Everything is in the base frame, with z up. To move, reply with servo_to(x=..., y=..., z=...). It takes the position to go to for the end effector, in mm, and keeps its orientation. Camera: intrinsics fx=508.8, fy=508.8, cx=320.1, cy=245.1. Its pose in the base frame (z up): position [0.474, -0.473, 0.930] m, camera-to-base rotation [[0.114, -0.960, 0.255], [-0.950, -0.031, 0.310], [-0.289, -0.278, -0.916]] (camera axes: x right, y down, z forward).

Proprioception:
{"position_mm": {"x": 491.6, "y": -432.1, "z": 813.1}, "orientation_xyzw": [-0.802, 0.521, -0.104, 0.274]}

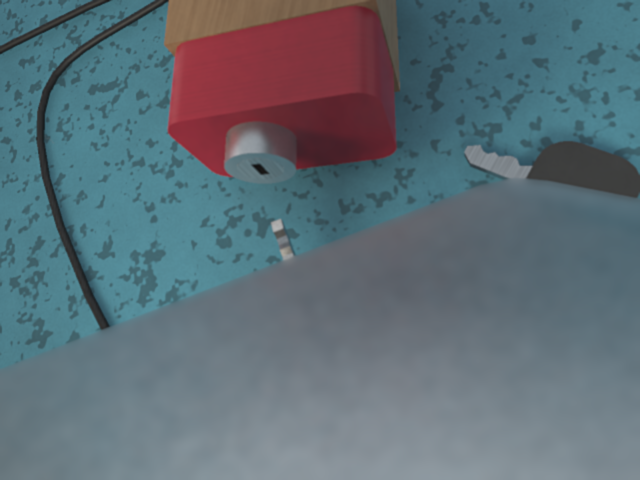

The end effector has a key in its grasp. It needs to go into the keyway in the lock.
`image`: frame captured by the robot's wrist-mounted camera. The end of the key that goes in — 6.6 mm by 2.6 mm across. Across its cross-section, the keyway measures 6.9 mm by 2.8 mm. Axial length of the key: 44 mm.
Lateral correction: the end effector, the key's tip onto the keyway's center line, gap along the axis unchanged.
servo_to(x=490.8, y=-425.1, z=808.6)
